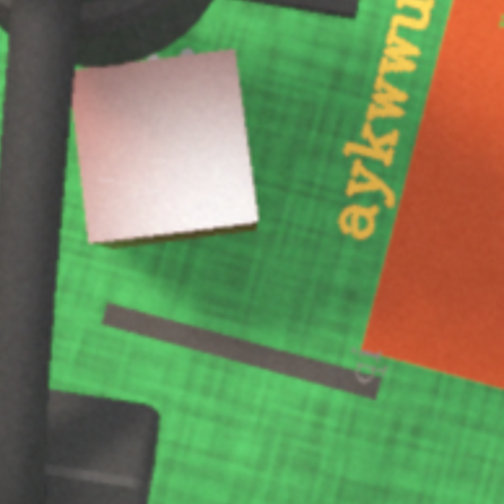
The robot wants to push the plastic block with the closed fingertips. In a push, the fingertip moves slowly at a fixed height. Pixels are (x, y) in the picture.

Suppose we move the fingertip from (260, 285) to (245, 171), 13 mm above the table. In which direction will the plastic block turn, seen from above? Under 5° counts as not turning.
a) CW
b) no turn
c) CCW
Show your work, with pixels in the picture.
In the picture, it goes mostly up.
The center of mass is at (169, 156). Projected to the push's height, it's at (173, 161).
The push's line passes right of the center of mass.
Pushing up, right of the center of mass, turns it counterclockwise.
Answer: c
